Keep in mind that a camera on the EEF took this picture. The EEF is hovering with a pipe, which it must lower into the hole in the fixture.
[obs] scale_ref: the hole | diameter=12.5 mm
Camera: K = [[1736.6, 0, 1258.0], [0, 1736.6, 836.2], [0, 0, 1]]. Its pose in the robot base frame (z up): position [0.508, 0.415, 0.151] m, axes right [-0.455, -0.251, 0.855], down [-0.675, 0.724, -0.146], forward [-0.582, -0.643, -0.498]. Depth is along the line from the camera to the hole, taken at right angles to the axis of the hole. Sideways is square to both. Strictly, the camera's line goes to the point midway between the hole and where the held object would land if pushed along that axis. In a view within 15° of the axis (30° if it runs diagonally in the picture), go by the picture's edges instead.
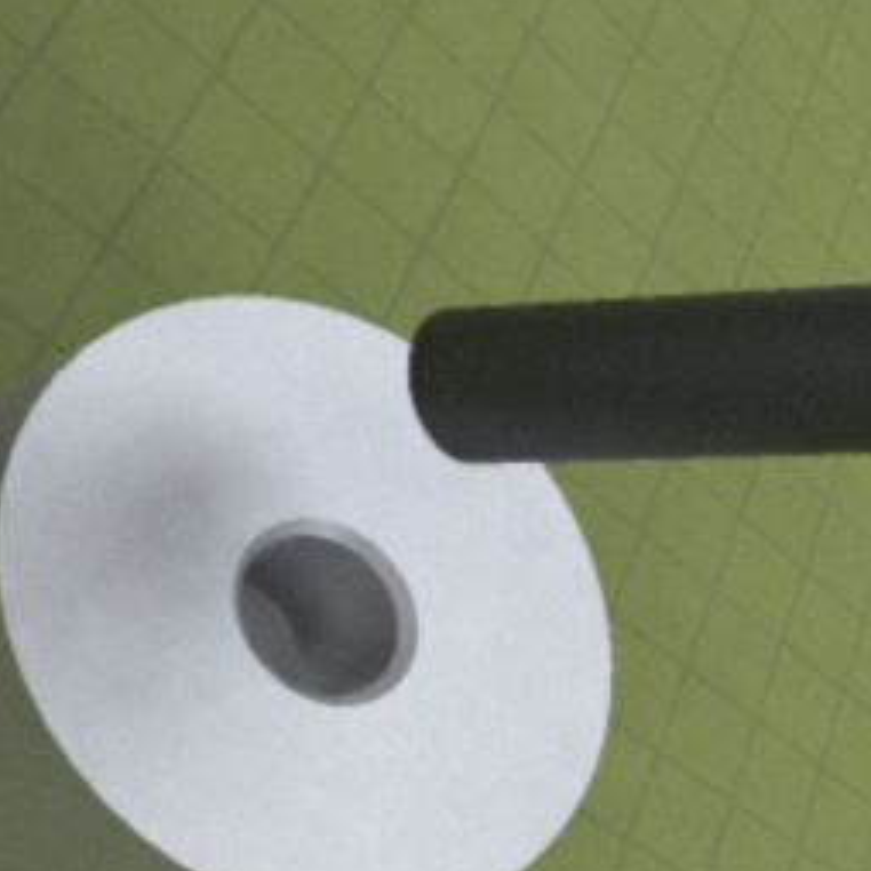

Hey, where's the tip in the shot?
x=463, y=386
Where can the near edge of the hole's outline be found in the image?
x=261, y=643
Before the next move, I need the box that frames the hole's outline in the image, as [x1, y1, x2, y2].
[247, 531, 406, 692]
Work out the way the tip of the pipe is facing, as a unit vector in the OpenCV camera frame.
[-0.96, -0.04, 0.28]
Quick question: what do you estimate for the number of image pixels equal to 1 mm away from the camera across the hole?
11.7
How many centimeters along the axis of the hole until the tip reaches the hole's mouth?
1.71 cm
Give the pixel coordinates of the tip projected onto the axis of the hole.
x=471, y=561
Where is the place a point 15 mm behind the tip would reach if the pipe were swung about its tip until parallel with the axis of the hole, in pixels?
x=602, y=325
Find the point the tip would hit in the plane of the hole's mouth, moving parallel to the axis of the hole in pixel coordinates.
x=324, y=448
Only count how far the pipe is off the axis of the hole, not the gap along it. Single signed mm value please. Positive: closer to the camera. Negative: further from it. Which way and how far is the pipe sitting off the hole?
-6.8
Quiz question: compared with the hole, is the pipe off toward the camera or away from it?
Away from it
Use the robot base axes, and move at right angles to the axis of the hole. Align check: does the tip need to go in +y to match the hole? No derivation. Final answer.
yes
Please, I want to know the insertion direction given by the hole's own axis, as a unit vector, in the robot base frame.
[0.00, 0.00, -1.00]
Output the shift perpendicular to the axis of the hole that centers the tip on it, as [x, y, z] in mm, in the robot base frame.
[-8.3, 10.0, 0.0]
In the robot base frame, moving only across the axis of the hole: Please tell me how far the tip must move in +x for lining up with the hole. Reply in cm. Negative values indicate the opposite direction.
-0.83
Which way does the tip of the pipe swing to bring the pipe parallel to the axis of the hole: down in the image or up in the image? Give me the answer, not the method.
down
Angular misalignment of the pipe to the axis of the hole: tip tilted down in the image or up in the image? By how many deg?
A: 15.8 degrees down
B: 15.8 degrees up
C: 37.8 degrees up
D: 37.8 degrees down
B
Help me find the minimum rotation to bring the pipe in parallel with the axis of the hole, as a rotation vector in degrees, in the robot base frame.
[-2, 18, 0]
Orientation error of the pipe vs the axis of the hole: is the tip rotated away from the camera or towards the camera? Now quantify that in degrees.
7.9 degrees towards
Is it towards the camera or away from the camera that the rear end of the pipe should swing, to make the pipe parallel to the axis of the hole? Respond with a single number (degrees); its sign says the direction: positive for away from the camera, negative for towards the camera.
-7.9
